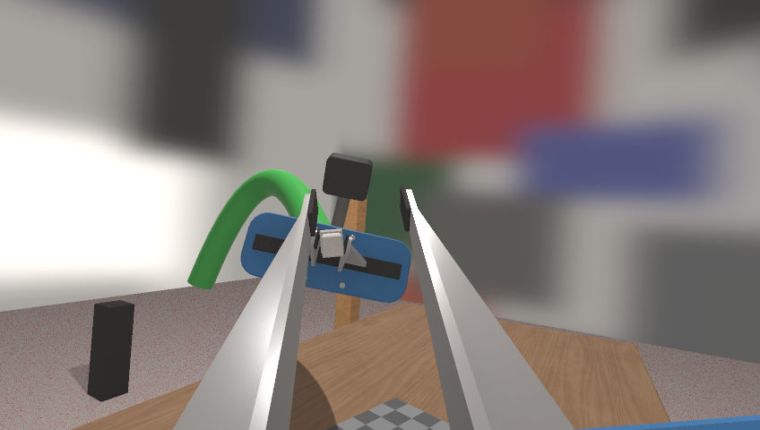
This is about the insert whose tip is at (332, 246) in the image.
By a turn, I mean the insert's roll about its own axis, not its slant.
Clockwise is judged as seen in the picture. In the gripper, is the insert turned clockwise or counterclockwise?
Counterclockwise
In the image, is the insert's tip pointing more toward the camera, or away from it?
Toward
